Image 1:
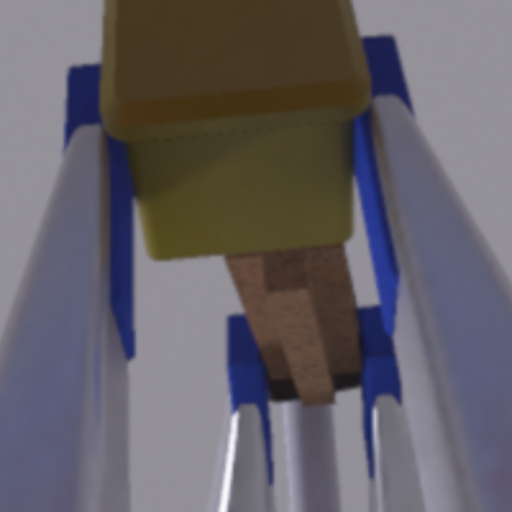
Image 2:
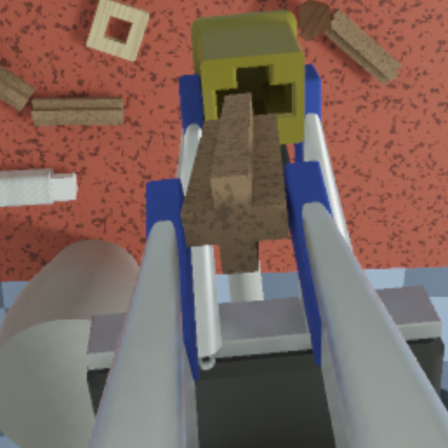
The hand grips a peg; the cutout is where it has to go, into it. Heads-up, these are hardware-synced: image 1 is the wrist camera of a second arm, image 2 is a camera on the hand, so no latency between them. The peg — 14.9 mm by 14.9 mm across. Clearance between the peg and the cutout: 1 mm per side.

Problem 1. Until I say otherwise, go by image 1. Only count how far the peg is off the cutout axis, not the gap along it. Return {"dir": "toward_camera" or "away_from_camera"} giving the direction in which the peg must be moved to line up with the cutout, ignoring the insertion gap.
{"dir": "toward_camera"}
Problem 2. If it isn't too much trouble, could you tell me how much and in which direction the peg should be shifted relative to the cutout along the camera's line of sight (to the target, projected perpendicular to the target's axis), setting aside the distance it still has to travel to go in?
1.3 mm toward the camera
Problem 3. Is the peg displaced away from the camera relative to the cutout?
Yes
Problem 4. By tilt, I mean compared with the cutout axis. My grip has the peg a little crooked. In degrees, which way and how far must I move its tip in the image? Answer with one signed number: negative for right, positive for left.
-5°
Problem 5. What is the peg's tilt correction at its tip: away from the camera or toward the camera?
The tip needs 14° away from the camera.
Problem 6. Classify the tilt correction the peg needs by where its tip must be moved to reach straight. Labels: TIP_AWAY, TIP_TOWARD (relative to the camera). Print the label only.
TIP_AWAY
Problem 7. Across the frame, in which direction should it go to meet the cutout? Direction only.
left
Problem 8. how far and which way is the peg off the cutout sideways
4.0 mm right
